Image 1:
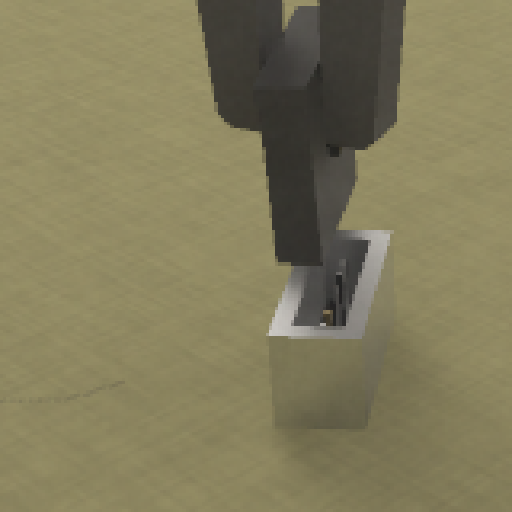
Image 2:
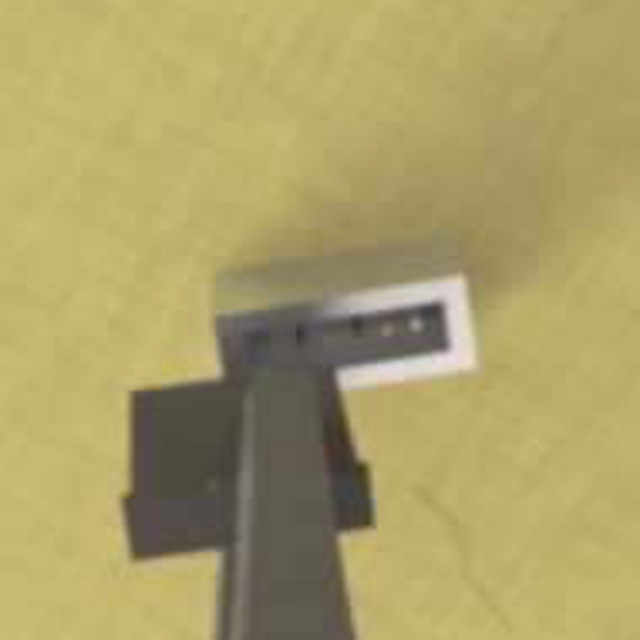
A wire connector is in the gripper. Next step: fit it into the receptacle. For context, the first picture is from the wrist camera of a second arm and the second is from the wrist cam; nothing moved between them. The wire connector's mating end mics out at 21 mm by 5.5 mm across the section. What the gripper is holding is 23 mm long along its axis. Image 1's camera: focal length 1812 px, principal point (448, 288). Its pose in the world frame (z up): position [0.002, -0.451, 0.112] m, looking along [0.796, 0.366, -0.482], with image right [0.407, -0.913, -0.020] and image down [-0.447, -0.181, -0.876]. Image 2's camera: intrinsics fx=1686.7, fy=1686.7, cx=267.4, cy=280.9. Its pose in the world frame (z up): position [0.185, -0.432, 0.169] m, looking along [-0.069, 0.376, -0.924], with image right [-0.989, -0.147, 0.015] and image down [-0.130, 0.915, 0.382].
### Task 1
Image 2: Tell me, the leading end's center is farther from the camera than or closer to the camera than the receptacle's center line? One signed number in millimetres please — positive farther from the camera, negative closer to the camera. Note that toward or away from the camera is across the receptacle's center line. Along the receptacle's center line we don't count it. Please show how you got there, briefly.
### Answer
Image 2: leading end at (235, 398), receptacle at (345, 342)
Image 1: leading end at (318, 221), receptacle at (332, 281)
Let g be the gap along the axis, d the offset away from image 2's camera, and s the offset to the right in image 2
s ≈ -11.6 mm
In image 2 it looks 4.2 mm out along the axis: 0.42 g + 0.91 d + 0.07 s = 4.2
In image 1 it looks 7.3 mm out along the axis: 0.88 g + 0.14 d - 0.46 s = 7.3
Solving: g = 1.5 mm, d = 4.8 mm
Final answer: 4.8
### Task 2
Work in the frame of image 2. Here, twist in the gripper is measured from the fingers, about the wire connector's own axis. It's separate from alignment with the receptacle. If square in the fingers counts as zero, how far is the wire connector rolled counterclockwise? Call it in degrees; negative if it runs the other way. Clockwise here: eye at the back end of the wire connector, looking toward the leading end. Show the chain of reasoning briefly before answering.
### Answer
Across its leading end, its midline runs from (134, 412) to (336, 384)
Square in the fingers, that would run from (134, 387) to (335, 409)
So it's rolled about 16° counterclockwise
Final answer: 16
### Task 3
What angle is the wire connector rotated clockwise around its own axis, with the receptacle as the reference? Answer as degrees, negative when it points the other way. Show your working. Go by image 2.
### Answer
Across its leading end, its midline runs from (134, 412) to (336, 384)
Matched to the receptacle, that would run from (135, 417) to (335, 379)
So it's rolled about 3° clockwise
Final answer: 3
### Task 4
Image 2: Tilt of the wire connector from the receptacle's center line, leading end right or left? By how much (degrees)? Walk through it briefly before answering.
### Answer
Leading end at (235, 398)
10 mm back along its center line: (241, 445)
If it were straight, that would be at (235, 444)
The difference has a component of 5.9 px right
At about 10.25 px/mm, that's 5.9 / 10.25 = 0.6 mm
Its back end leans asin(0.6 / 10) = 3° that way, so its leading end points left
Final answer: left, 3 deg
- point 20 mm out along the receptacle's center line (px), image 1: (323, 122)
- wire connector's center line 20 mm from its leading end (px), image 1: (303, 71)
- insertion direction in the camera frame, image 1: [0.02, 0.88, 0.48]
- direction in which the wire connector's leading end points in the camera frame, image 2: [-0.07, -0.40, 0.92]
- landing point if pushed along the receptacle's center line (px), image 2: (235, 392)
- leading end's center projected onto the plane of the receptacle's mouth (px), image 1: (319, 232)
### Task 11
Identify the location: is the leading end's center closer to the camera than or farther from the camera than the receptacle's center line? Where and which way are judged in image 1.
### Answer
farther
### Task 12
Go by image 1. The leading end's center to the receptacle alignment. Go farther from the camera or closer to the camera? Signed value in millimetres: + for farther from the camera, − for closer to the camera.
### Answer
-12.5
